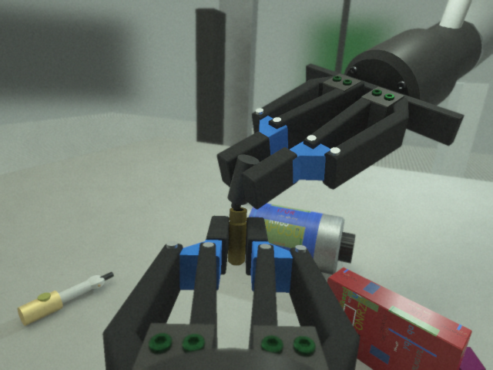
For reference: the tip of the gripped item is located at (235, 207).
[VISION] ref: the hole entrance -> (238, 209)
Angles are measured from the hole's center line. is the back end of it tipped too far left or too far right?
right
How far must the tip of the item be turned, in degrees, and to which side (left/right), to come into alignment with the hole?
11 degrees, right
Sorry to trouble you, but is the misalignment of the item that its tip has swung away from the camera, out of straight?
Yes
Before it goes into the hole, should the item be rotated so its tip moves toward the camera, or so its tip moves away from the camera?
It should be rotated so its tip moves toward the camera.
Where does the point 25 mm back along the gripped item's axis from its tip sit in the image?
(247, 164)
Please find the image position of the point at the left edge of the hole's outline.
(232, 209)
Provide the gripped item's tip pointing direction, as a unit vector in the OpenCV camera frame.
[-0.25, 0.87, 0.43]
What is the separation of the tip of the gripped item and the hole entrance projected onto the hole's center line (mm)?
1.2 mm
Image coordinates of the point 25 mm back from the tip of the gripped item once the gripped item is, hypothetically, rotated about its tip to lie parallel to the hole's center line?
(237, 160)
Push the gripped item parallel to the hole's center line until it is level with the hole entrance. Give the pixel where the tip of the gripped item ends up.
(235, 209)
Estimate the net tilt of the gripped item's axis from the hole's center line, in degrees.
17°
